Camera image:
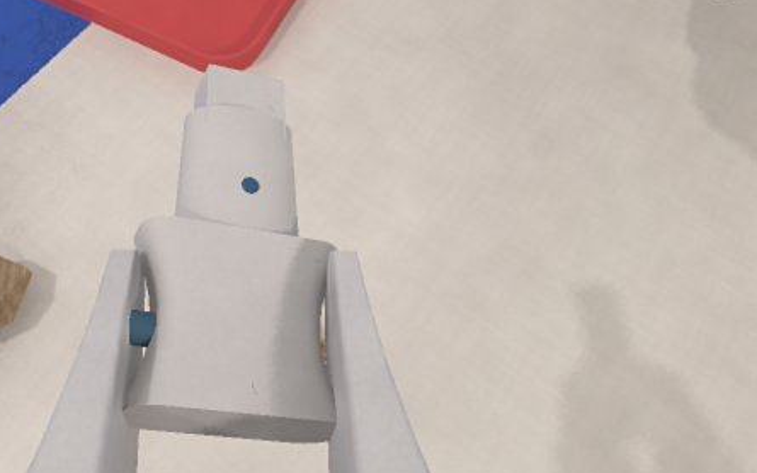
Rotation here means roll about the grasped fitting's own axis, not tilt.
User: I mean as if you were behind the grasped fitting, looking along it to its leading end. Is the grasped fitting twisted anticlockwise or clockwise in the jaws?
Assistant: Clockwise
